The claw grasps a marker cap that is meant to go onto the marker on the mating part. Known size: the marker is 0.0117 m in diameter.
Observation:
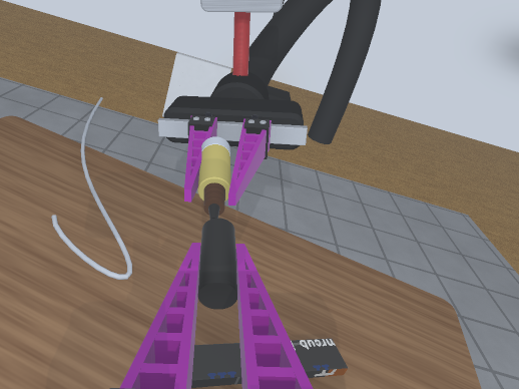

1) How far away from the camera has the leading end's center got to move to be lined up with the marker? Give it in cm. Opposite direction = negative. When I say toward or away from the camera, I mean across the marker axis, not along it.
0.00
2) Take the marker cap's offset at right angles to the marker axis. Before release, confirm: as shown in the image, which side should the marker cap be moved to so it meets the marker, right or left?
Left
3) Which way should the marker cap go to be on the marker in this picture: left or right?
left
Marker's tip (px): (213, 220)
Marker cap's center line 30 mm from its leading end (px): (217, 281)
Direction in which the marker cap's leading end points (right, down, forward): [0.03, -0.51, 0.86]
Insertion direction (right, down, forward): [0.03, -0.51, 0.86]
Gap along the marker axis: 0.70 cm
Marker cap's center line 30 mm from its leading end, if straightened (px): (218, 281)
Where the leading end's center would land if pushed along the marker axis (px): (218, 220)
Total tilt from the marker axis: 0°
